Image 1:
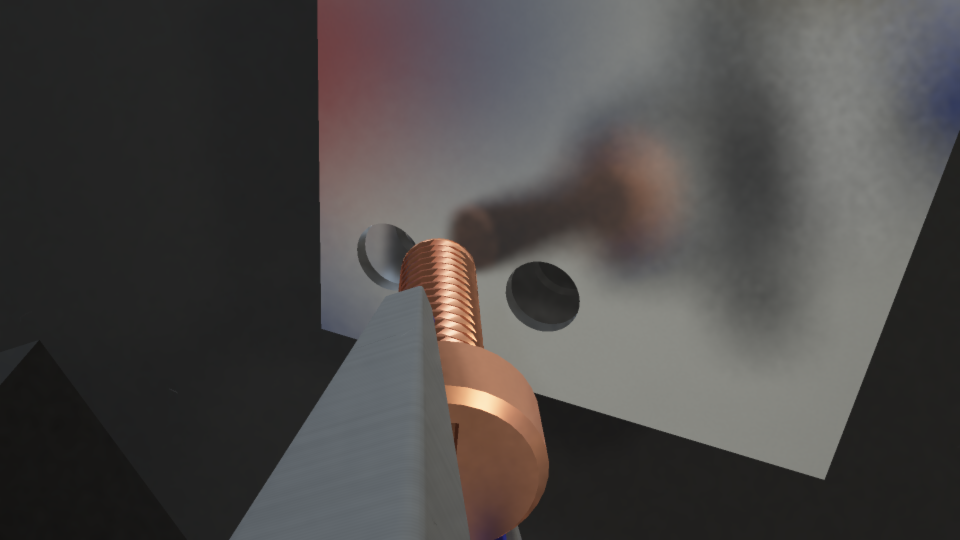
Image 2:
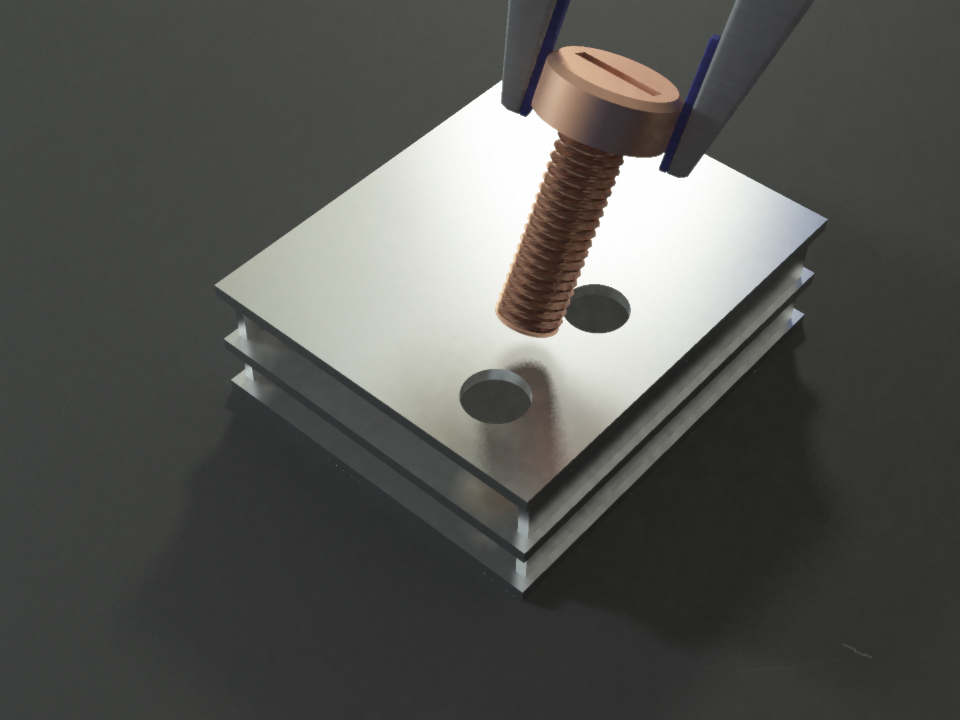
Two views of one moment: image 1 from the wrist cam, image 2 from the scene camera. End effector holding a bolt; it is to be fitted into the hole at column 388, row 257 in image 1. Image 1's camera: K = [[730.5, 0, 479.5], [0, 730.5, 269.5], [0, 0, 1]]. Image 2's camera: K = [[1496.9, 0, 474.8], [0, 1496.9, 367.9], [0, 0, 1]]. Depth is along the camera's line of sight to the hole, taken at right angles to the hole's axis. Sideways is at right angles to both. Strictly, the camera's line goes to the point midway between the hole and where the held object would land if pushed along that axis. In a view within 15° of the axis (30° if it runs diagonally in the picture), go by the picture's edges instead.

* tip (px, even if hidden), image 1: (438, 270)
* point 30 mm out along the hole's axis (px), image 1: (315, 314)
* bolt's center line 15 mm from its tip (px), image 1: (438, 307)
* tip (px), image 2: (526, 320)
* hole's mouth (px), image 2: (495, 396)
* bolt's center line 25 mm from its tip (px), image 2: (561, 225)
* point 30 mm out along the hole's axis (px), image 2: (497, 303)
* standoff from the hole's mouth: 8.7 mm
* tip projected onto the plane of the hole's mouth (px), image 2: (525, 346)
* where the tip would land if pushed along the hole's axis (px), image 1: (454, 254)
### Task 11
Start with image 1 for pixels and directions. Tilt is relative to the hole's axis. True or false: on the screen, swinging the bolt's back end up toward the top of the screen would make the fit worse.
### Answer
False
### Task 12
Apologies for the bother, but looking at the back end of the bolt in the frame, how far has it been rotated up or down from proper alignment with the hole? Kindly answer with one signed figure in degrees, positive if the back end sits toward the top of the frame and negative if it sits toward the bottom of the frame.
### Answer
-19°
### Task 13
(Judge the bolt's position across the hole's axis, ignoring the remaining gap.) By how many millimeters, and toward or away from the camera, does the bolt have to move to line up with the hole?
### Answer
14.1 mm away from the camera.
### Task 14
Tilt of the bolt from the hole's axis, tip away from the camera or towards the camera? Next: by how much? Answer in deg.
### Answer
16° away
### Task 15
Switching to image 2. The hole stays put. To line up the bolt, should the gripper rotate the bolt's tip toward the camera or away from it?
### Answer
Rotate the tip 19° away from the camera.
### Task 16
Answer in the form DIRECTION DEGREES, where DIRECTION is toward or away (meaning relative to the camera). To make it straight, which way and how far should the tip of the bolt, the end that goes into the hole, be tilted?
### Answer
away 19
